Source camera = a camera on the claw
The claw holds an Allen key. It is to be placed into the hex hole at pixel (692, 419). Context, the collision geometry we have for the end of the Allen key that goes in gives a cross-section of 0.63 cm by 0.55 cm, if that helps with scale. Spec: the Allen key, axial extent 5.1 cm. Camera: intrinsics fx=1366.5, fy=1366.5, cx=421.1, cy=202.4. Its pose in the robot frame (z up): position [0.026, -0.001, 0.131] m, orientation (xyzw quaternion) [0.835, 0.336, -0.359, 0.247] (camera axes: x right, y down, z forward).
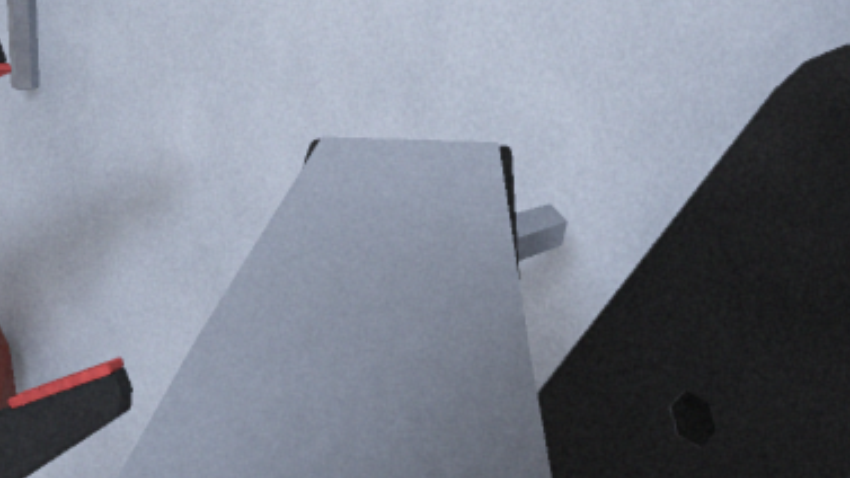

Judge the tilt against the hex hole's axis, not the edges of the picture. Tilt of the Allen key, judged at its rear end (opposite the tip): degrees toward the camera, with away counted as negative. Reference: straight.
26°

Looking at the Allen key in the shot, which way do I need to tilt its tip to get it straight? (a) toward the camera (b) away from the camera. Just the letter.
a

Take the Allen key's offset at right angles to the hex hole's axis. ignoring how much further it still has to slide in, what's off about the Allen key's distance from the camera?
it's too far

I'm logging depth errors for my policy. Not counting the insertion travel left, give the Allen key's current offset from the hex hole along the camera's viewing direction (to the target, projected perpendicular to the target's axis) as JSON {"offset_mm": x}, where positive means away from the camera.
{"offset_mm": 11.7}

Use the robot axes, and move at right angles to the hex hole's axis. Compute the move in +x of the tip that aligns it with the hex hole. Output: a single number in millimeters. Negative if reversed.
30.2

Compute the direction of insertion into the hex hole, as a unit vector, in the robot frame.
[0.00, 0.00, -1.00]

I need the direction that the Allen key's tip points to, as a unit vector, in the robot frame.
[-0.25, -0.37, -0.90]

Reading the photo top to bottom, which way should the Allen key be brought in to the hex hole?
Toward the bottom

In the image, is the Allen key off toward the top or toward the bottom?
Top
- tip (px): (545, 227)
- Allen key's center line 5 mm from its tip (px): (532, 231)
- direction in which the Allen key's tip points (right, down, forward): [0.42, -0.09, 0.90]
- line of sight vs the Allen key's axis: 21°
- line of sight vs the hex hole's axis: 44°
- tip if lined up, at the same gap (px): (684, 422)
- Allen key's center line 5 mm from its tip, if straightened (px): (517, 234)
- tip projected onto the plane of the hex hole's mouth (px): (553, 225)
